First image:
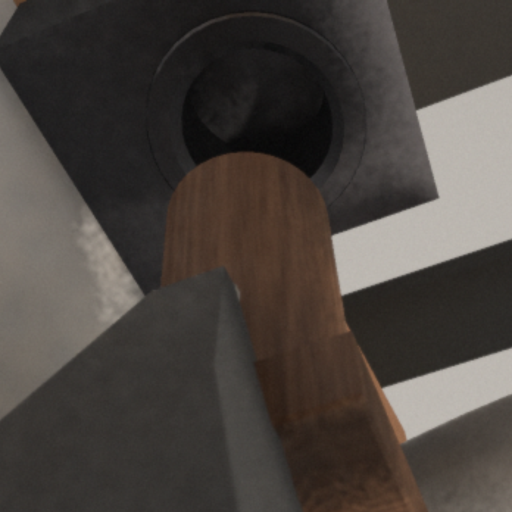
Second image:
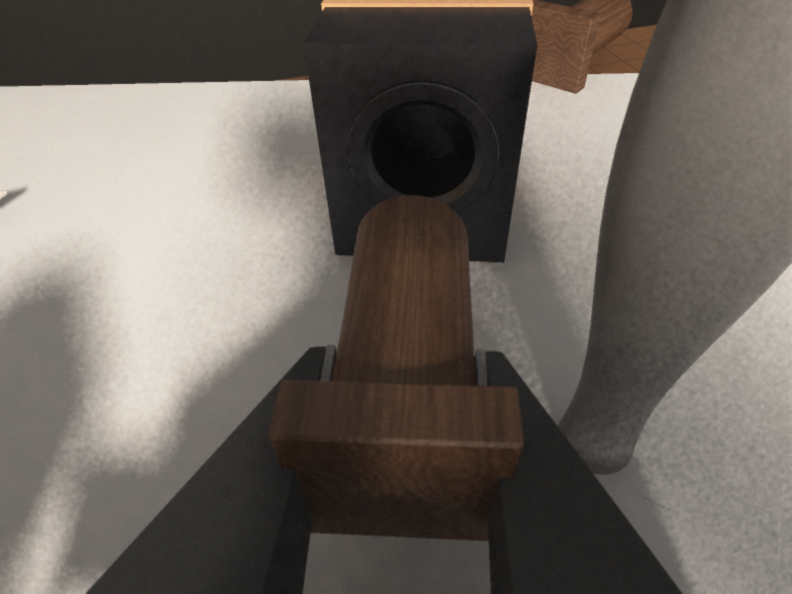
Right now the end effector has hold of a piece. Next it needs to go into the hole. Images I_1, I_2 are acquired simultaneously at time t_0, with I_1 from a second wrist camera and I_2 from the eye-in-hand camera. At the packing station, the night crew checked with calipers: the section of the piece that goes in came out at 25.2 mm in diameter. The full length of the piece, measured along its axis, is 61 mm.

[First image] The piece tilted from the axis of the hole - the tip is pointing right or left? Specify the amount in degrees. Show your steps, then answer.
Tip at (248, 223)
20 mm back along its center line: (251, 301)
If it were straight, that would be at (249, 296)
The difference has a component of 2.2 px right
At about 7.14 px/mm, that's 2.2 / 7.14 = 0.3 mm
Its tail end leans asin(0.3 / 20) = 1° that way, so its tip points left
=> 1 deg left
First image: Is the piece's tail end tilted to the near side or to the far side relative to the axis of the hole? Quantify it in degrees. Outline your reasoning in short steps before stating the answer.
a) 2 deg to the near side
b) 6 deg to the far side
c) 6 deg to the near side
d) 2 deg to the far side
If it were straight, the piece would be seen about 30° from end-on
It's seen about 32° from end-on
Its tail end leans 32 - 30 = 2° to the far side, so its tip points to the near side
=> d
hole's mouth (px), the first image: (258, 133)
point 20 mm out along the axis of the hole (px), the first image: (259, 185)
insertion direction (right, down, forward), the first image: [-0.09, -0.71, 0.69]
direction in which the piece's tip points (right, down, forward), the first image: [-0.10, -0.74, 0.66]
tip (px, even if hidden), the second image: (412, 237)
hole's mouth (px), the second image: (422, 158)
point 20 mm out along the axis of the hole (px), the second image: (416, 201)
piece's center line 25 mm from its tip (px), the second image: (407, 318)
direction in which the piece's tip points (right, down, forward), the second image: [0.06, -0.72, 0.69]
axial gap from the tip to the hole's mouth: 31.1 mm
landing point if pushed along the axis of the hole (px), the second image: (421, 165)
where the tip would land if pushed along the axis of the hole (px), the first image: (247, 137)
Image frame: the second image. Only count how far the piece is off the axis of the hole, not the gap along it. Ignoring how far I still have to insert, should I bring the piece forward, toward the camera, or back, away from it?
I should bring it forward.
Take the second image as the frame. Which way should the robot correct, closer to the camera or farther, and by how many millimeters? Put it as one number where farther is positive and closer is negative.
-2.1 mm
